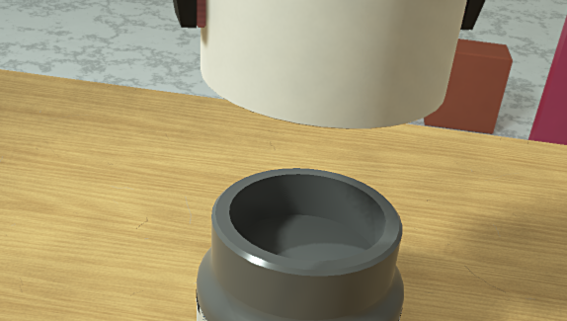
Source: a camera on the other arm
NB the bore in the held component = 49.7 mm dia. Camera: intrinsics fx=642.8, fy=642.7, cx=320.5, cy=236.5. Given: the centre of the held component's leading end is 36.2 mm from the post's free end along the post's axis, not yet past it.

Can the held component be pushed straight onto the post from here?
Yes. It's lined up and straight, so slide it straight on.
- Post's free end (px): (308, 213)
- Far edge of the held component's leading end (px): (327, 38)
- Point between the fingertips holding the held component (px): (330, 21)
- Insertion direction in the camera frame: [-0.10, 0.82, 0.57]
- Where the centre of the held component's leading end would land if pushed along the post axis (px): (310, 213)
